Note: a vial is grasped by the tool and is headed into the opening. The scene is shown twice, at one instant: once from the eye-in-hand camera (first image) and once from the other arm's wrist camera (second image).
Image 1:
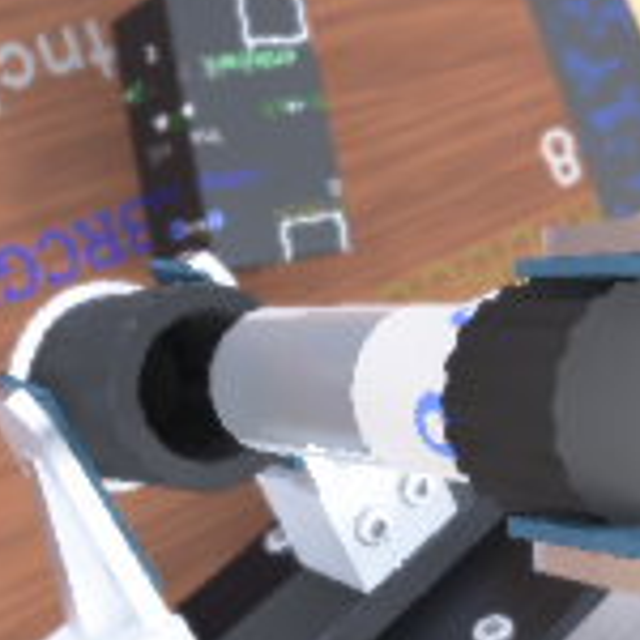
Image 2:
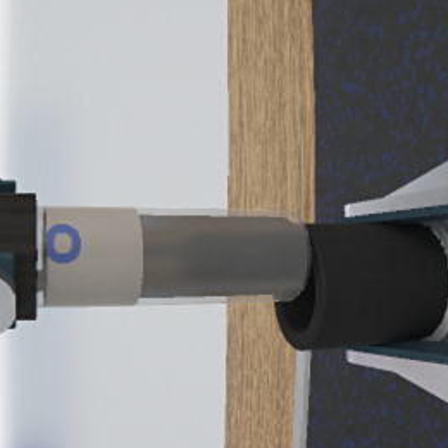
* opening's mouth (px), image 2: (294, 287)
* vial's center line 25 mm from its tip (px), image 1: (412, 388)
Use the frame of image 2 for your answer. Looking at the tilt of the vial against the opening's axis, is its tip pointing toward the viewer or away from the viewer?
away
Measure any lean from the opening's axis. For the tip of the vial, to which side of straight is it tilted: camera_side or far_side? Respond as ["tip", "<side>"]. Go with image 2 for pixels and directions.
["tip", "far_side"]
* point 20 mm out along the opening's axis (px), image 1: (307, 387)
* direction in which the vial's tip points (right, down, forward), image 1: [-0.45, 0.04, 0.89]
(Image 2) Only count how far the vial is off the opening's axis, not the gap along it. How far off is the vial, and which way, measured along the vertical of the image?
5.4 mm toward the top
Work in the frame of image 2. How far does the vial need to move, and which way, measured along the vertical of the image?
5.4 mm toward the bottom
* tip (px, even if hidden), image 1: (269, 378)
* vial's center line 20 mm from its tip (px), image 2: (174, 256)
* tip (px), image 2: (291, 255)
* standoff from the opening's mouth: 1.7 mm
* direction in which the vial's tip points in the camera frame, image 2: [0.96, 0.01, 0.29]
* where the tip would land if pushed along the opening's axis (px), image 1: (261, 378)
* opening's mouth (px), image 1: (209, 387)
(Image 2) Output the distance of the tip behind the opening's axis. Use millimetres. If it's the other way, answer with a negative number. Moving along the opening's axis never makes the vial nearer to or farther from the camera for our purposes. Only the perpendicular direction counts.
-2.9
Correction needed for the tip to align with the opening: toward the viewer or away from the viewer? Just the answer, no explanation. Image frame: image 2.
away
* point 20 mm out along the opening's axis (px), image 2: (179, 291)
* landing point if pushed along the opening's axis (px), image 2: (301, 255)
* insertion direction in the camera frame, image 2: [0.97, 0.00, 0.23]
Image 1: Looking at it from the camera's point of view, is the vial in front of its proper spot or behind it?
behind
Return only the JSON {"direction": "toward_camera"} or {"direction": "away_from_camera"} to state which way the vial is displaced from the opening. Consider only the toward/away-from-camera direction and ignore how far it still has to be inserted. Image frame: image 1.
{"direction": "away_from_camera"}
